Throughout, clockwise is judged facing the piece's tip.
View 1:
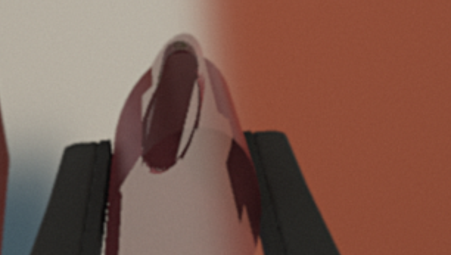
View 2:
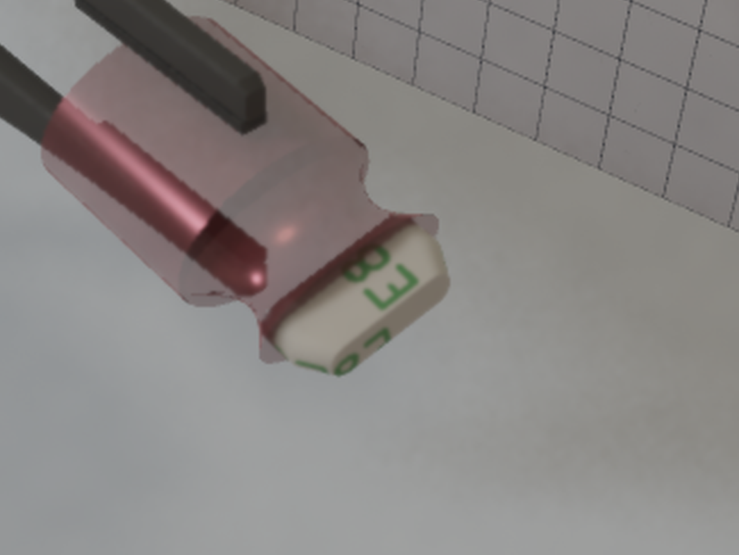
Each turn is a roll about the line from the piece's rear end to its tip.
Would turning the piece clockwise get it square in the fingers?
yes
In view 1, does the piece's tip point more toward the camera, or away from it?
away
